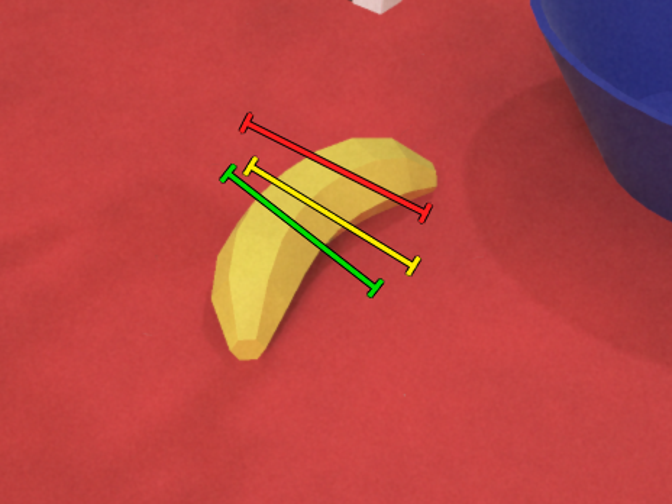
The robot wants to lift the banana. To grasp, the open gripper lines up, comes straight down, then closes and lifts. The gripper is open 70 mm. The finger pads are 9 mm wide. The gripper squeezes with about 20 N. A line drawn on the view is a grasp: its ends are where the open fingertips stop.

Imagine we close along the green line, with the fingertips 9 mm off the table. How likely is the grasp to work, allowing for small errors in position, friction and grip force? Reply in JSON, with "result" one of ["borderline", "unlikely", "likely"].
{"result": "likely"}
